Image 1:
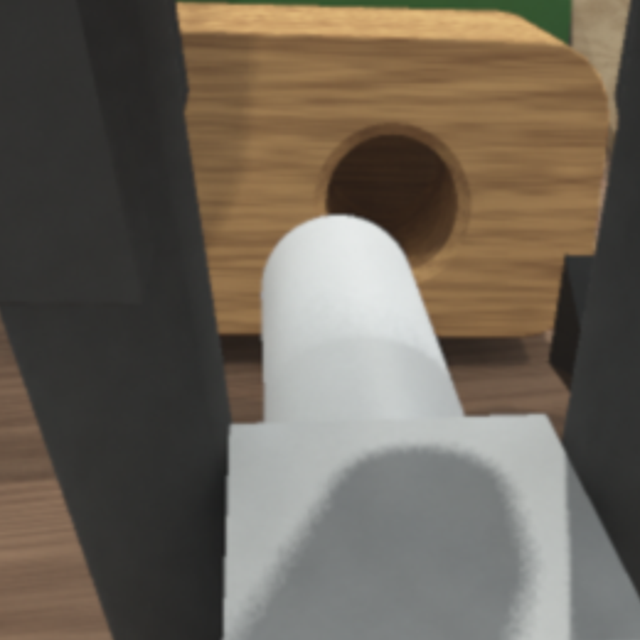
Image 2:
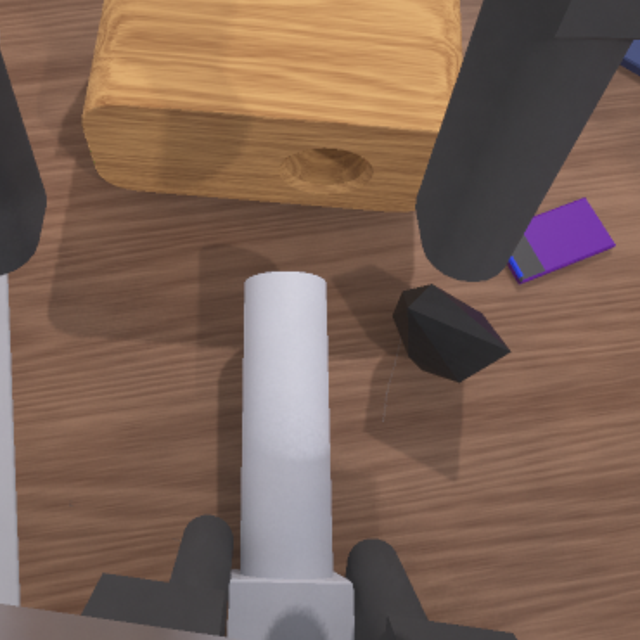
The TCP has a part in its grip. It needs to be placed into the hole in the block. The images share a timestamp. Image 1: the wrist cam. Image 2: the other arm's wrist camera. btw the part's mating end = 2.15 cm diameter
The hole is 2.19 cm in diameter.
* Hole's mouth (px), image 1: (392, 208)
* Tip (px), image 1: (337, 293)
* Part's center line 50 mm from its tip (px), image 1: (368, 451)
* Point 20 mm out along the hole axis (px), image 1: (398, 239)
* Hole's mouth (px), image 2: (325, 172)
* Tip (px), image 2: (285, 283)
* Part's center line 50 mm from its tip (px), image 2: (286, 481)
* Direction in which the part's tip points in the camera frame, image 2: [0.02, -0.94, 0.34]
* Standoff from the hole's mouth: 3.2 cm
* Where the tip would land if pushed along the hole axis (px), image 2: (291, 178)
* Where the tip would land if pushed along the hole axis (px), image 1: (337, 238)
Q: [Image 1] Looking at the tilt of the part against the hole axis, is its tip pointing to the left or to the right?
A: Left
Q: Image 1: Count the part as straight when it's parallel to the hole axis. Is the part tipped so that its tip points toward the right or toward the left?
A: Its tip points toward the left.
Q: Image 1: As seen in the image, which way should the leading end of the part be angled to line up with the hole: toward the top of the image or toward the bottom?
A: bottom
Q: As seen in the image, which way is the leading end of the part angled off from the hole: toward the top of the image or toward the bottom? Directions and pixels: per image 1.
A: top
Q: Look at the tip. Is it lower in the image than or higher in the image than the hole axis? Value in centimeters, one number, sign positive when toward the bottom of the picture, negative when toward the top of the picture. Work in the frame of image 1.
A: +0.5
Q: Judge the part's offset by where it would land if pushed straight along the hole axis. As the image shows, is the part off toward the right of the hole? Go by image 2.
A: No
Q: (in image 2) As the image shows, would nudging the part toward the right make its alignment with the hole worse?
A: No
